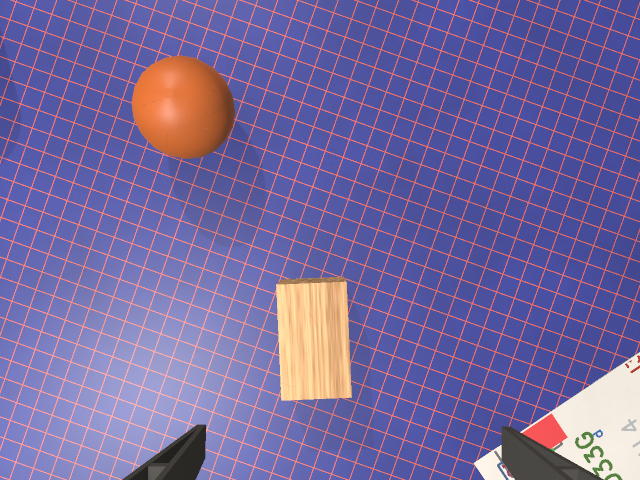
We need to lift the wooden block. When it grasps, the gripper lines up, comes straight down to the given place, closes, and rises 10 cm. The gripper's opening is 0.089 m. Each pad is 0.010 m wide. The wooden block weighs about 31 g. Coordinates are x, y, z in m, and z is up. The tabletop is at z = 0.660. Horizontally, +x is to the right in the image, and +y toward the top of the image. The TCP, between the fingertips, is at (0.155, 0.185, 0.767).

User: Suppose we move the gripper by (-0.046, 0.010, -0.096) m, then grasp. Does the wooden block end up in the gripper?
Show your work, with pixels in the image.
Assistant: Open fingertips: (164, 337) and (337, 338)
Their height above the table: 0.011 m
Way in: a finger hits the wooden block at (343, 356).
Answer: No
